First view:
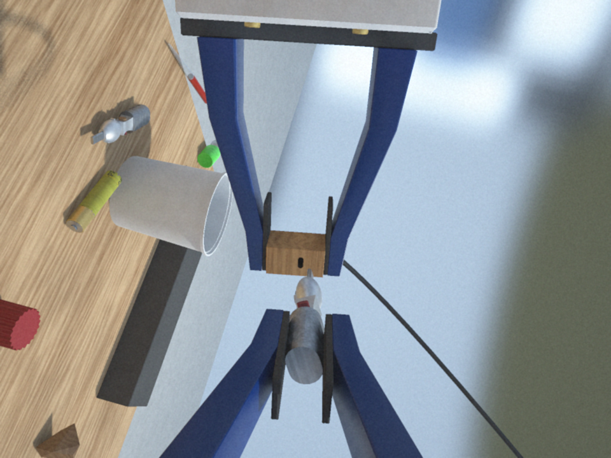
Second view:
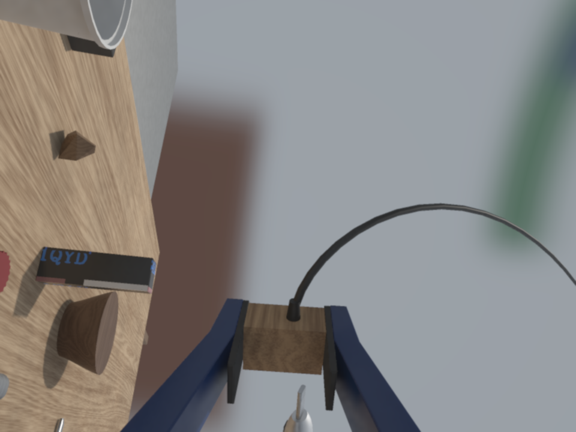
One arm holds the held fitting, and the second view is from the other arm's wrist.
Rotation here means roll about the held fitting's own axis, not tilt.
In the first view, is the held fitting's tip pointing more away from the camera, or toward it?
away

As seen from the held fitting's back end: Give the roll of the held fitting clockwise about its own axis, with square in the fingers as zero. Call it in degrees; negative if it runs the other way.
-19

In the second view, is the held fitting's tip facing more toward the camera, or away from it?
toward

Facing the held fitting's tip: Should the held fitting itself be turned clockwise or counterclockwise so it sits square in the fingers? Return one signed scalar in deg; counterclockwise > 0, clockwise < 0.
19
